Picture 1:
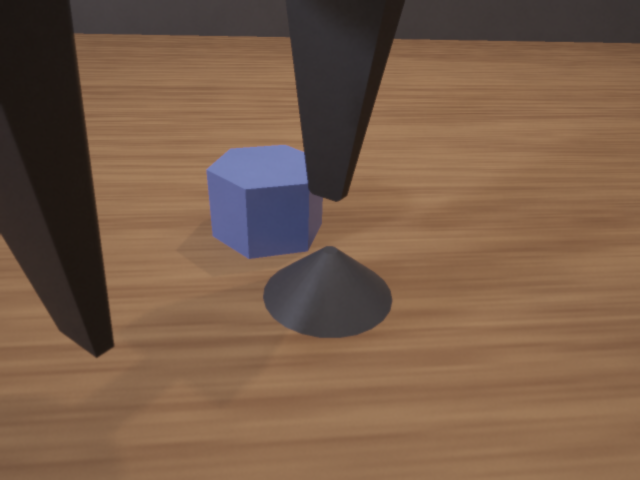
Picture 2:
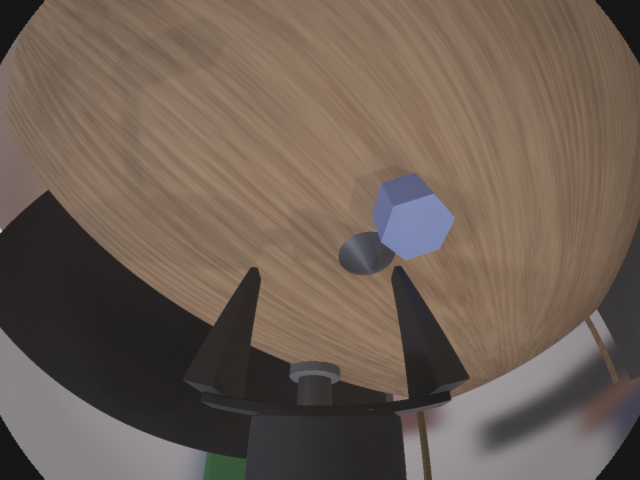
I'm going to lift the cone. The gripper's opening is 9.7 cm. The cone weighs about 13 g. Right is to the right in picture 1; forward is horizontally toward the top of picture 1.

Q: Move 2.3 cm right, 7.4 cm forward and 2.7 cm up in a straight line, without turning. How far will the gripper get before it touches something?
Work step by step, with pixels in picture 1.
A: Path of the gripper's tip: (236, 252) to (314, 102)
Height above the table: 3.3 cm to 6.0 cm
Nothing is in the way.
Answer: All the way
